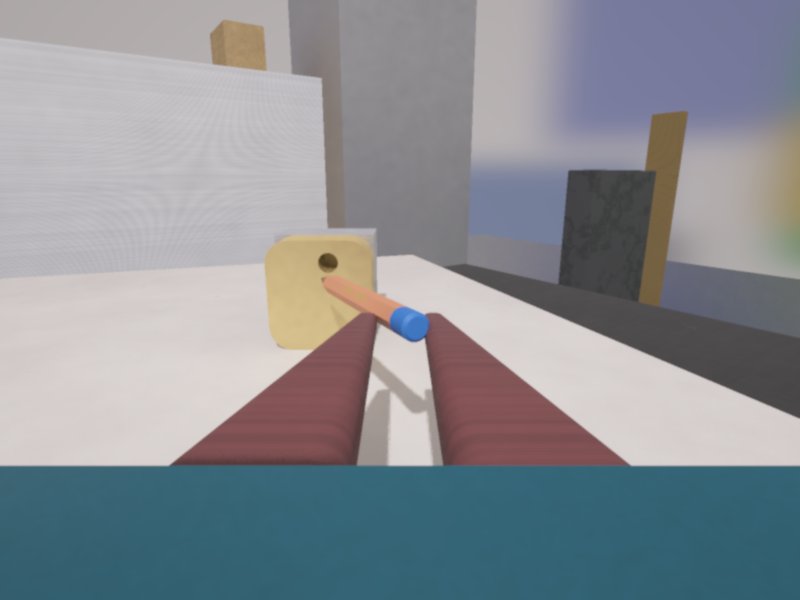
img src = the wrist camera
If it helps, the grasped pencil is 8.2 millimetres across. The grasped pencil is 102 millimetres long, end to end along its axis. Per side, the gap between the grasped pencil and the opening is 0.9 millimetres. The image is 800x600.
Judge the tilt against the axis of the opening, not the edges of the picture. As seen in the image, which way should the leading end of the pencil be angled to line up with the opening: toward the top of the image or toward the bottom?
top

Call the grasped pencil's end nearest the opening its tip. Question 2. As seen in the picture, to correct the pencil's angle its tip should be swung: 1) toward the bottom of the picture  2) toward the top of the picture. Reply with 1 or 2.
2

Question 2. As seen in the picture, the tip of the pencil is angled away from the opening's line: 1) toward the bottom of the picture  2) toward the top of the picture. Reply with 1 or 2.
1

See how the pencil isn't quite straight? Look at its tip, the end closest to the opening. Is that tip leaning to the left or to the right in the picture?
Left

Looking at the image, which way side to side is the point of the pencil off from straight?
Left

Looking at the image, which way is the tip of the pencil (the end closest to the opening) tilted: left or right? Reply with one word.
left

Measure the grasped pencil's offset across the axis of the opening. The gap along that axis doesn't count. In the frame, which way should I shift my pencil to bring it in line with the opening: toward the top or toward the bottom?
top

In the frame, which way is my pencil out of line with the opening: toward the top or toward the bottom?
bottom

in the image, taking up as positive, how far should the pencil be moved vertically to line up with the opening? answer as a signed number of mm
+3.5 mm
